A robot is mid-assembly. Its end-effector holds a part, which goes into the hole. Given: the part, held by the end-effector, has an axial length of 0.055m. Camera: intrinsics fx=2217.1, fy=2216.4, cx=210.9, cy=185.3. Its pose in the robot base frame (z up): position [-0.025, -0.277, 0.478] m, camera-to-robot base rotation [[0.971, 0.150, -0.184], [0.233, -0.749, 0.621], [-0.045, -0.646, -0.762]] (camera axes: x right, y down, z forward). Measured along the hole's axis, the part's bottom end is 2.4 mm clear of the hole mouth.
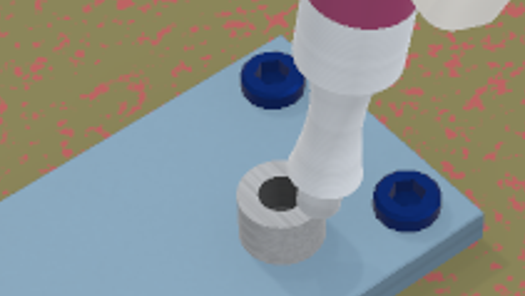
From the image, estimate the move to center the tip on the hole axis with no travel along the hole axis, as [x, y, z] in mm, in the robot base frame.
[-4.2, 2.4, 0.0]
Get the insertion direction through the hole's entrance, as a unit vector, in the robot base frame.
[0.00, 0.00, -1.00]
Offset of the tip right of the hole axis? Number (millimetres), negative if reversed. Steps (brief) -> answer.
Tip at (318, 202), hole at (281, 193)
Gap along the axis ≈ 2.4 mm
Pushed straight in, it lands at (318, 218)
Its miss has a component of 36.9 px right
Scale that way ≈ 10.25 px/mm
Offset = 36.9 / 10.25 = 3.6 mm
So: 3.6
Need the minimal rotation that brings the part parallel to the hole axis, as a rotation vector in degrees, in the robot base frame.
[3, -8, 0]
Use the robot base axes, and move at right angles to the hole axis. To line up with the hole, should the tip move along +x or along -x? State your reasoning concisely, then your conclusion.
Move right ≈ -3.6 mm, along [0.97, 0.23, 0.00]
Move farther from the camera ≈ 3.2 mm, along [-0.23, 0.97, 0.00]
x: -3.6 × 0.97 + 3.2 × -0.23 = -4.2 mm
So: -x
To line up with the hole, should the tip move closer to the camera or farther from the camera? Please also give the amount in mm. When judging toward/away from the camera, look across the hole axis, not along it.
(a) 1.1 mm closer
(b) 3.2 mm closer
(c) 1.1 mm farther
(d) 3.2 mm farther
d
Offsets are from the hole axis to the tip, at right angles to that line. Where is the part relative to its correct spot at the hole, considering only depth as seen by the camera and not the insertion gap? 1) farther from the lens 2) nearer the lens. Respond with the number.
2
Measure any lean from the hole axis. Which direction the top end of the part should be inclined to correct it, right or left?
It should be inclined to the left.
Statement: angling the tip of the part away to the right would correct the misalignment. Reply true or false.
true
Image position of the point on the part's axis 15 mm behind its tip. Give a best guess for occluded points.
(339, 96)
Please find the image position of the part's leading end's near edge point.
(318, 219)
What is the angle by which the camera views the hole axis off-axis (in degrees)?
40
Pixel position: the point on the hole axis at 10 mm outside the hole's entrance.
(278, 125)
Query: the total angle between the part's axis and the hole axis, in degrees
8
